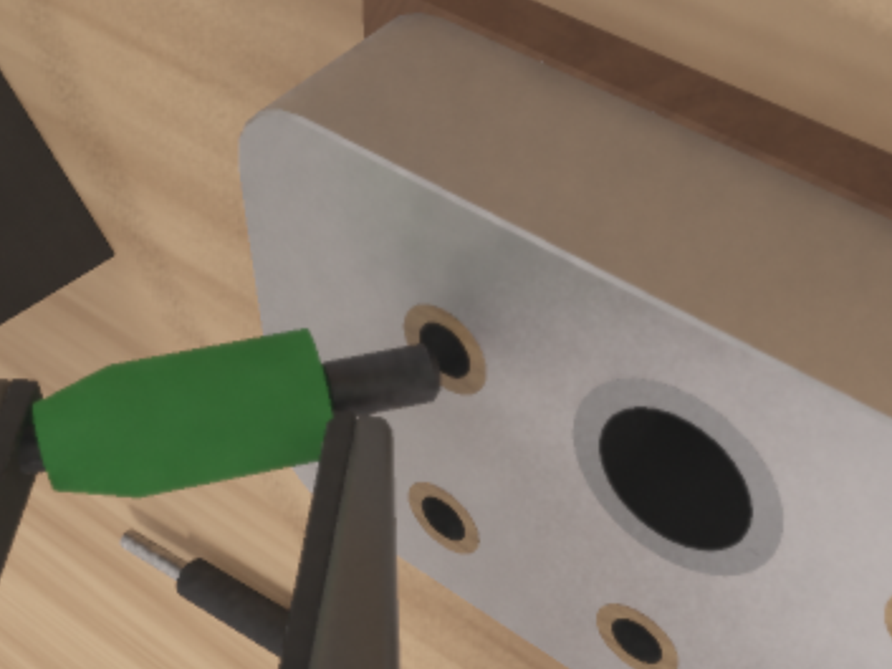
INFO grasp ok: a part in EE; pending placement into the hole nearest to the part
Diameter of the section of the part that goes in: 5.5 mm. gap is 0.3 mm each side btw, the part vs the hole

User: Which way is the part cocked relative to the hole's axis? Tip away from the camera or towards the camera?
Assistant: towards
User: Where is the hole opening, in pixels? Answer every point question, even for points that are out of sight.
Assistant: (444, 350)
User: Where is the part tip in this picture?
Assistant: (435, 370)
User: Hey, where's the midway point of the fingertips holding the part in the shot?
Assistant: (188, 417)
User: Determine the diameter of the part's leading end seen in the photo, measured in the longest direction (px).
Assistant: 42
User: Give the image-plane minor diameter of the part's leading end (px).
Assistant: 9
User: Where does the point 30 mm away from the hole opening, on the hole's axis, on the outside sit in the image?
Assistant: (218, 549)
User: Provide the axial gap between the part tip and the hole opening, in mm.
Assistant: 2.4
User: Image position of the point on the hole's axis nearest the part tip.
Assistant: (428, 364)
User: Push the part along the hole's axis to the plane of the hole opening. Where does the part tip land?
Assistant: (451, 356)
